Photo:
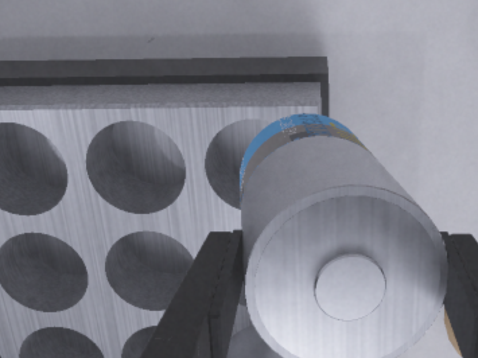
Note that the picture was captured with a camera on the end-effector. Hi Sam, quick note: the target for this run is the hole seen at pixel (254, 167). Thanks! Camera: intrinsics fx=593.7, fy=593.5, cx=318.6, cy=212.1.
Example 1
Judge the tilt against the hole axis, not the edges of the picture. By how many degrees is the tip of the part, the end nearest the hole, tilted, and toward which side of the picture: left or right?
7° to the left
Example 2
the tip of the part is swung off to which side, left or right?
left
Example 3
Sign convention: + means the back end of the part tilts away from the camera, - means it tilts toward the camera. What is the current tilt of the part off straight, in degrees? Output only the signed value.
-6
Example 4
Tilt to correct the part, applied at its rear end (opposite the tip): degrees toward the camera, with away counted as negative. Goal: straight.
-6°
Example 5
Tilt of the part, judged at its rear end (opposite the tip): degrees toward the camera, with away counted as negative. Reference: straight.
6°
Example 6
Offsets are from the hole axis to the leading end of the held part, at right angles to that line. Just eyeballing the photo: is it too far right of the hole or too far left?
It's too far right.
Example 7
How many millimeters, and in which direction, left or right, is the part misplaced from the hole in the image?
15 mm, right
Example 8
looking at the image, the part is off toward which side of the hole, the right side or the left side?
the right side
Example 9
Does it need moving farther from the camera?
Yes.
